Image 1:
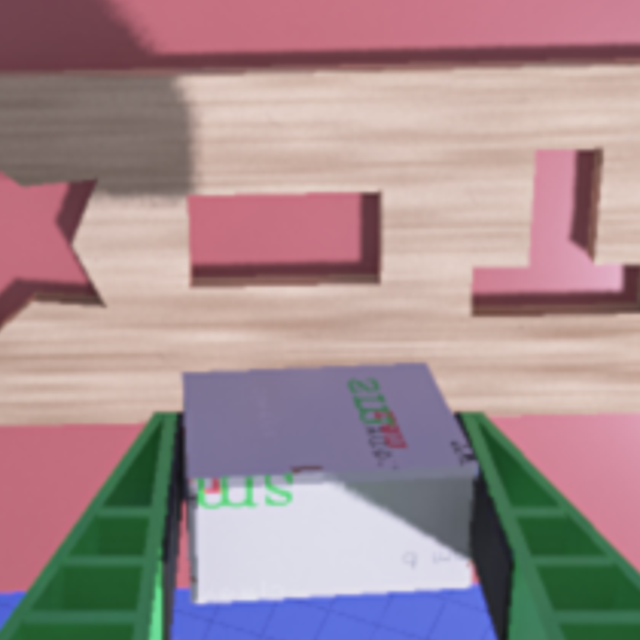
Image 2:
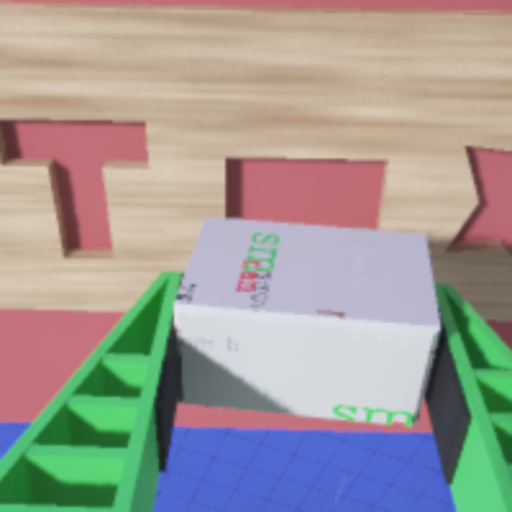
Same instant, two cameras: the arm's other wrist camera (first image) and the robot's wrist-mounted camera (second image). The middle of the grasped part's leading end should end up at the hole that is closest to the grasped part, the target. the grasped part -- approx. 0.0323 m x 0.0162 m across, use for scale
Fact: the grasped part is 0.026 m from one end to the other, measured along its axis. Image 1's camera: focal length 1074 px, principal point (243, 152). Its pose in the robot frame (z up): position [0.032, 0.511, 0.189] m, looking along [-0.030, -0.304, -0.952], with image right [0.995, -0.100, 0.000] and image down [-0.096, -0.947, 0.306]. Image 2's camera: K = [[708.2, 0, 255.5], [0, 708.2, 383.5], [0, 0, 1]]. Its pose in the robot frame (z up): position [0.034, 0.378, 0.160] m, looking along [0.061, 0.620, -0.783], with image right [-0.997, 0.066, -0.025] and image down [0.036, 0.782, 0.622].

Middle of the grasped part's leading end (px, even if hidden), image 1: (303, 418)
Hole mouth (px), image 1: (284, 240)
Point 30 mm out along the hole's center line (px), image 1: (292, 320)
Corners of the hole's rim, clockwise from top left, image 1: (185, 195), (383, 191), (381, 284), (189, 288)
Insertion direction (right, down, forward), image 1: [0.00, -0.31, 0.95]
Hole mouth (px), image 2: (304, 198)
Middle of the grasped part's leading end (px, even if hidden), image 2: (310, 270)
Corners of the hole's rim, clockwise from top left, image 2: (224, 156), (389, 160), (379, 237), (226, 234)
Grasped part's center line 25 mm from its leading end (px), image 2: (300, 369)
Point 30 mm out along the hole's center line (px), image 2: (309, 269)
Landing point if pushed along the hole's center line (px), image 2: (302, 163)
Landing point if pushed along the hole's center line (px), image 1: (289, 280)
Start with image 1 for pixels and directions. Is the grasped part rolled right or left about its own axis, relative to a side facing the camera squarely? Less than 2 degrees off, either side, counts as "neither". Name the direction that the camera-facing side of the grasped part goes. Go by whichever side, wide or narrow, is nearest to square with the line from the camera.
Right
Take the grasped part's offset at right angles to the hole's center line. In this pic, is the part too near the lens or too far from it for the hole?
Too far
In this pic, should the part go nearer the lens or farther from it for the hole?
Nearer
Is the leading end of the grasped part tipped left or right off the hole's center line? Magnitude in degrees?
Left, 4.8 degrees
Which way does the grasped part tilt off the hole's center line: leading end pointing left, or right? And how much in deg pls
Left, 4.8 degrees
